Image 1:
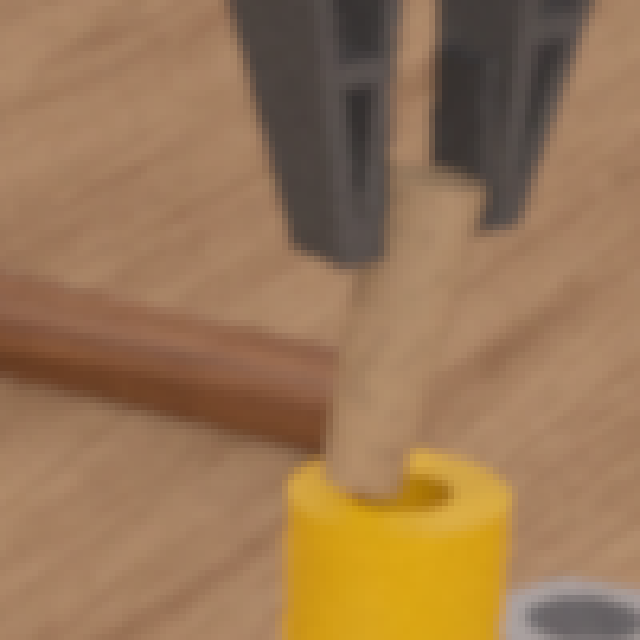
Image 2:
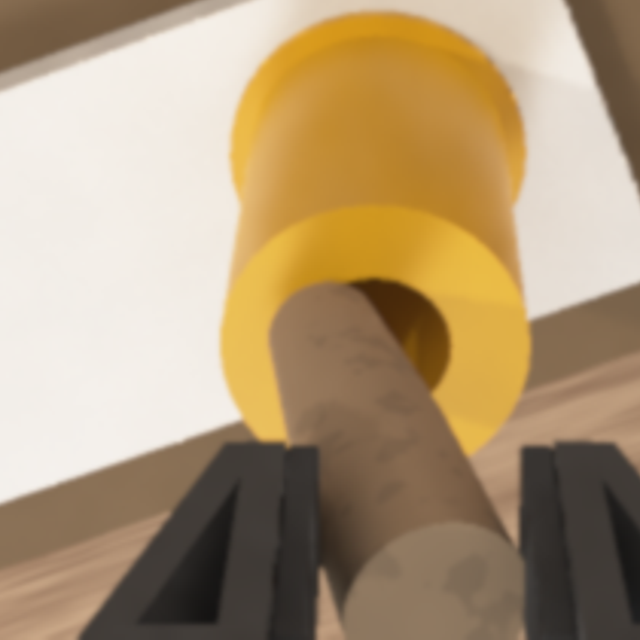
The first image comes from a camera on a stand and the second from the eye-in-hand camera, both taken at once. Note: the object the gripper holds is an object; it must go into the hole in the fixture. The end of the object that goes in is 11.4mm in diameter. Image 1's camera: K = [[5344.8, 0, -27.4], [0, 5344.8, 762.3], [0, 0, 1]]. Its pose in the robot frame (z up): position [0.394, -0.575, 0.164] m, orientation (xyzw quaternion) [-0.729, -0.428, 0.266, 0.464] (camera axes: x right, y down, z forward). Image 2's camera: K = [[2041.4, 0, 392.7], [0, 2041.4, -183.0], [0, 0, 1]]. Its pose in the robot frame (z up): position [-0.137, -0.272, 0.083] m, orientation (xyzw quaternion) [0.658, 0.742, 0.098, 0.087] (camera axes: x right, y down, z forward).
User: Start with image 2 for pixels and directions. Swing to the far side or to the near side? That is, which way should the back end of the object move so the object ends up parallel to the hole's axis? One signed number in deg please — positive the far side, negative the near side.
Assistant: 1
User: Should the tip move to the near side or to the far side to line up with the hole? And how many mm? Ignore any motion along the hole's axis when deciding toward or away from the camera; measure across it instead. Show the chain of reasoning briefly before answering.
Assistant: Image 2: tip at (322, 332), hole at (374, 347)
Image 1: tip at (360, 484), hole at (399, 491)
Let g be the gap along the axis, d the offset away from image 2's camera, and s the offset to the right in image 2
s ≈ -4.1 mm
In image 2 it looks -1.1 mm out along the axis: 0.49 g + 0.87 d + 0.02 s = -1.1
In image 1 it looks 0.6 mm out along the axis: 0.92 g - 0.3 d + 0.24 s = 0.6
Solving: g = 1.1 mm, d = -1.8 mm
Final answer: far side, 1.8 mm
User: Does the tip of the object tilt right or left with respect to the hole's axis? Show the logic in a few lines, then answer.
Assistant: Tip at (322, 332)
30 mm back along its center line: (418, 561)
If it were straight, that would be at (306, 569)
The difference has a component of 111.0 px right
At about 15.65 px/mm, that's 111.0 / 15.65 = 7.1 mm
Its back end leans asin(7.1 / 30) = 14° that way, so its tip points left
Final answer: left
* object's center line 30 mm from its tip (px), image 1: (421, 221)
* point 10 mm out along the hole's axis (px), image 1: (403, 407)
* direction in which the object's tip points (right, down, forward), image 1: [-0.20, 0.94, 0.29]
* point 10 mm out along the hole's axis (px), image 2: (373, 416)
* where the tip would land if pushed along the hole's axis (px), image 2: (322, 325)
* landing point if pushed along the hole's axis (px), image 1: (359, 494)
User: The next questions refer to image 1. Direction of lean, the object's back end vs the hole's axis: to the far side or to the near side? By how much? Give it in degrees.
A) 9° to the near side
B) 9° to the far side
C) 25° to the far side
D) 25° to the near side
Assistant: B
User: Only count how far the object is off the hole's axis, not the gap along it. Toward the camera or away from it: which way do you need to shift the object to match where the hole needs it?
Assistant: Away
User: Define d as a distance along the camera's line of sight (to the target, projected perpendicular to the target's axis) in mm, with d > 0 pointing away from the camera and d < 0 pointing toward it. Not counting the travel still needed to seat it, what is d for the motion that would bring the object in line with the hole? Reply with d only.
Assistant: 1.2
